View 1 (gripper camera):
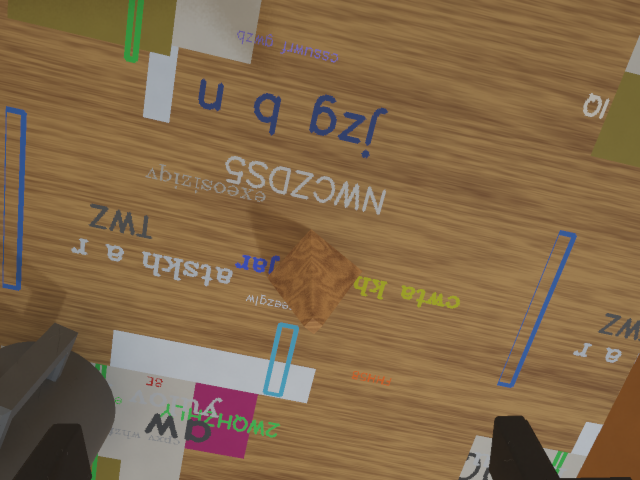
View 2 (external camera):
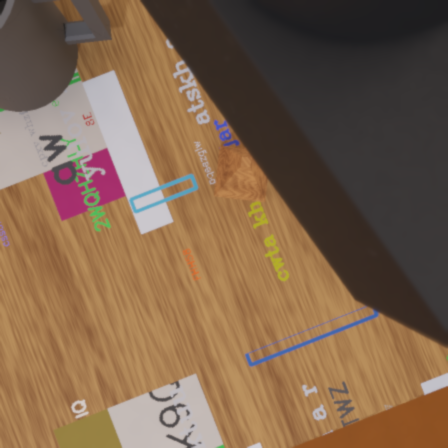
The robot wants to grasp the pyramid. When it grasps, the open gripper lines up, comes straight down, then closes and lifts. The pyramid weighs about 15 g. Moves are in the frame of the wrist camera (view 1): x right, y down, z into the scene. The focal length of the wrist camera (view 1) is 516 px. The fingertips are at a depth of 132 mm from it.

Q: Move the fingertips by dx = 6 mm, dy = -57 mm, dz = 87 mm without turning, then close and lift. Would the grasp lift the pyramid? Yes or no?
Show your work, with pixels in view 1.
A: Open fingertips: (194, 233) and (436, 228)
Their height above the table: 35 mm
Way in: clear.
Between the pads: nothing. They close 17 mm to the side of it.
Answer: No
